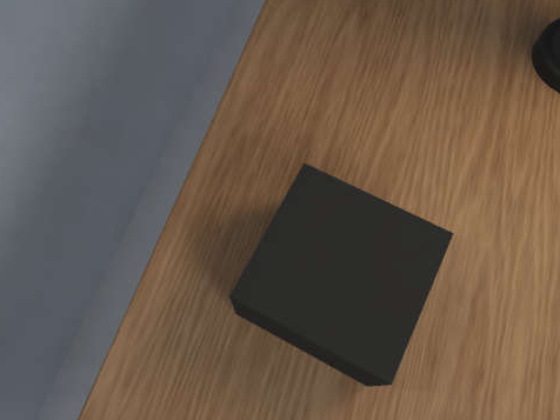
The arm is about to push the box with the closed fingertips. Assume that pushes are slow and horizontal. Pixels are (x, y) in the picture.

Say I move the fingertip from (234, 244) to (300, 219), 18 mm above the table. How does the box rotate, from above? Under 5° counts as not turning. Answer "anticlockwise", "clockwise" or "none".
clockwise
